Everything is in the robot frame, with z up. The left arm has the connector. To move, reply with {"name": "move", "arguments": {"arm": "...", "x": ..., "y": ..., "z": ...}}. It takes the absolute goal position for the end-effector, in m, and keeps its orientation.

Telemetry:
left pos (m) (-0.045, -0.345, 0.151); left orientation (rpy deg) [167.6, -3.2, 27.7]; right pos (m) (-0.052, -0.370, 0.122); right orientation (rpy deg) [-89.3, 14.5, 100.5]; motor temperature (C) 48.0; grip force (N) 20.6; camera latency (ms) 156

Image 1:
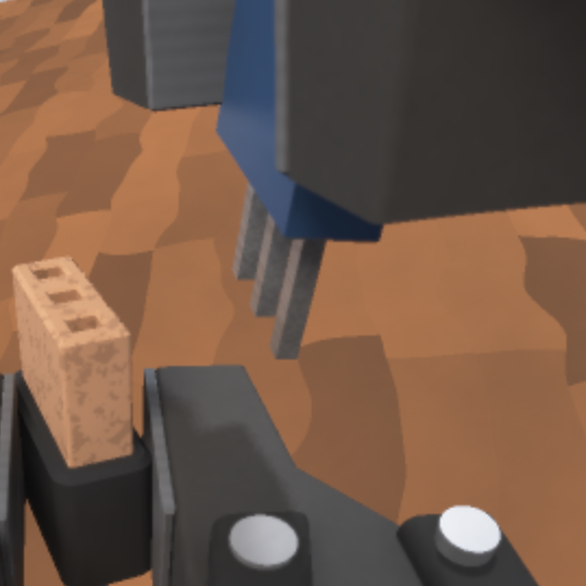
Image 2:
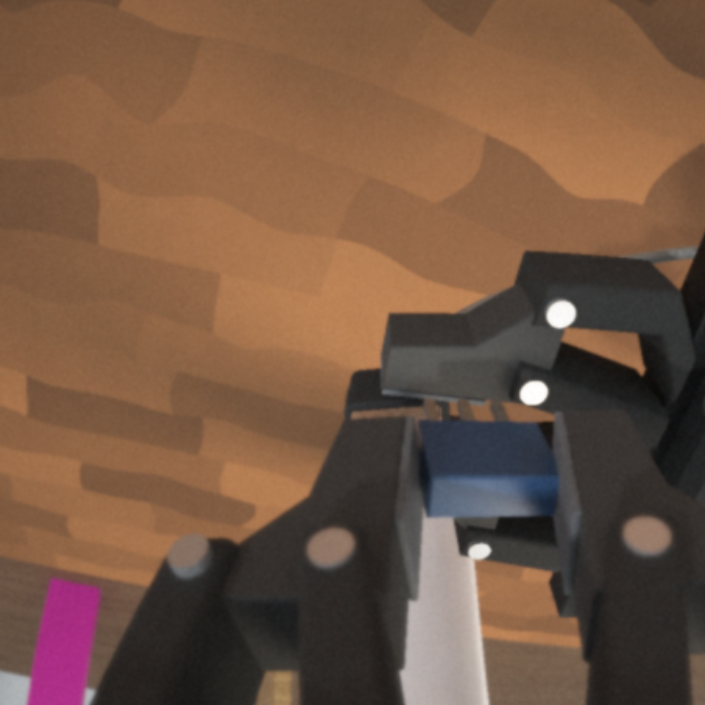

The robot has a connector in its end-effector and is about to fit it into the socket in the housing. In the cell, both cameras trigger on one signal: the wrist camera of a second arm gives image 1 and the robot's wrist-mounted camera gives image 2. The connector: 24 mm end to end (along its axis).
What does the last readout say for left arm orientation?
[167.6, -3.2, 27.7]

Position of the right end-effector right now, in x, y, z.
(-0.052, -0.370, 0.122)

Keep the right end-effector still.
{"name": "move", "arguments": {"arm": "right", "x": -0.052, "y": -0.370, "z": 0.122}}
